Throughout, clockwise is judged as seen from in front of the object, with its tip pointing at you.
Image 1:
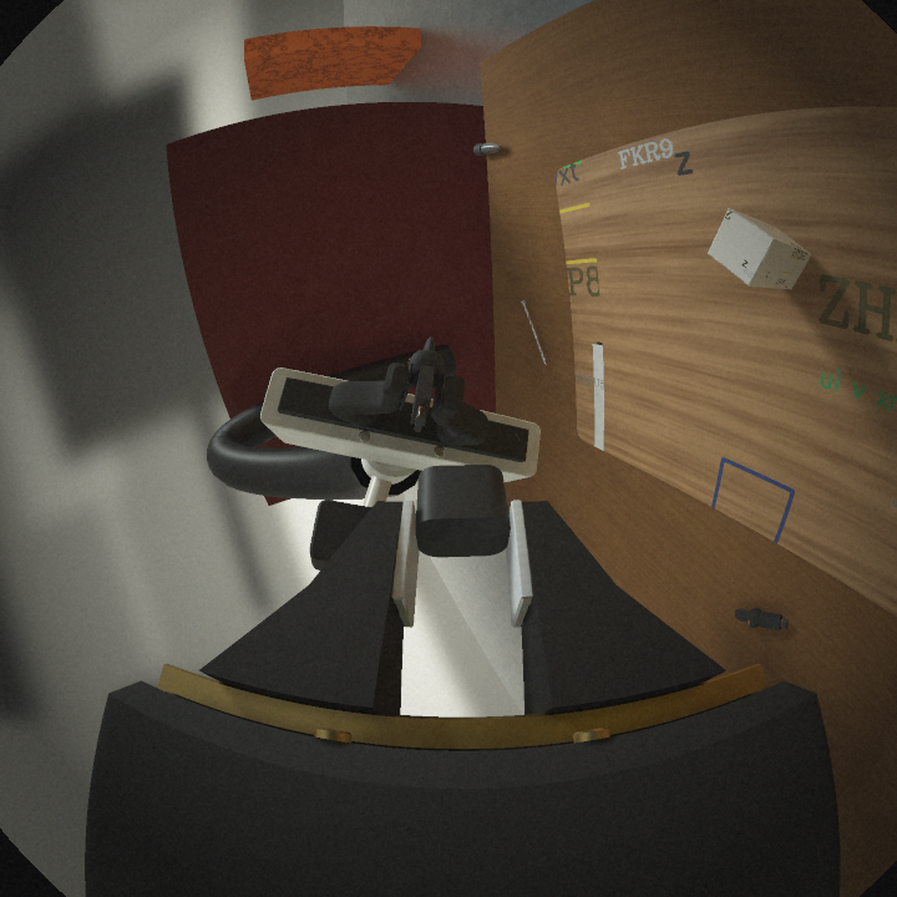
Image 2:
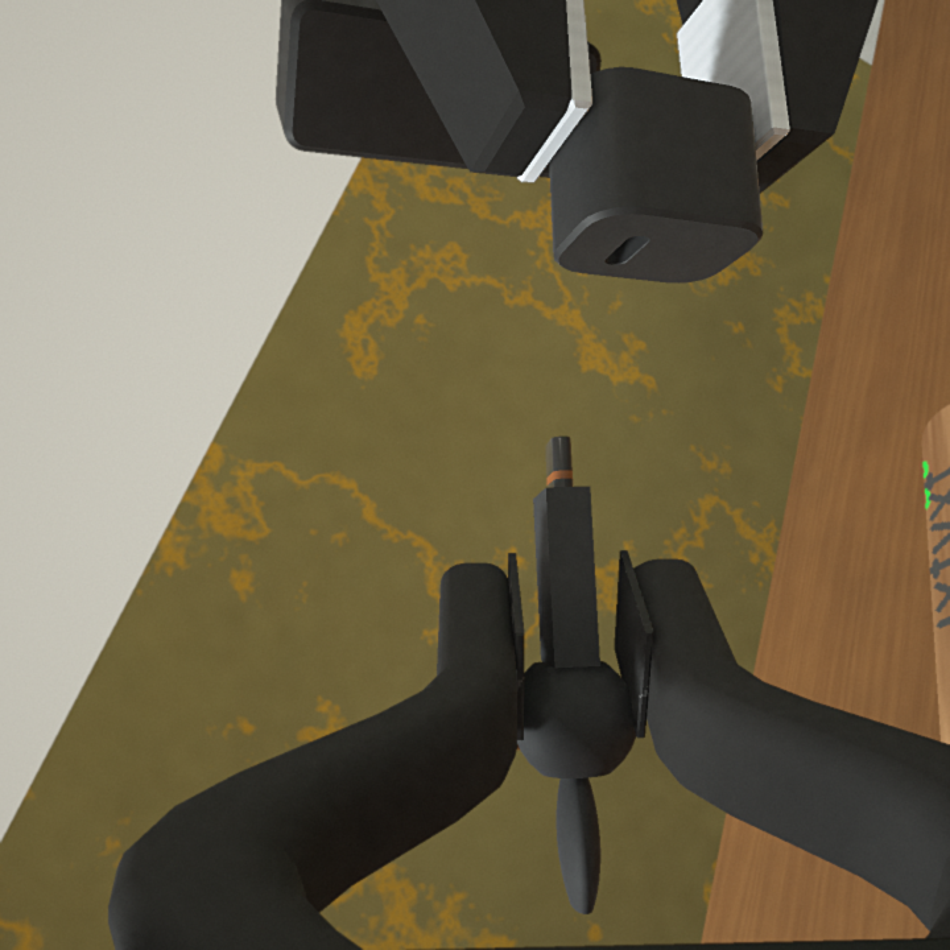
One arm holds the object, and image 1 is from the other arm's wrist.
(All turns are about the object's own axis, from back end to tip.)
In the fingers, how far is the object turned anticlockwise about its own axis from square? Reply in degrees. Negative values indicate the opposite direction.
3
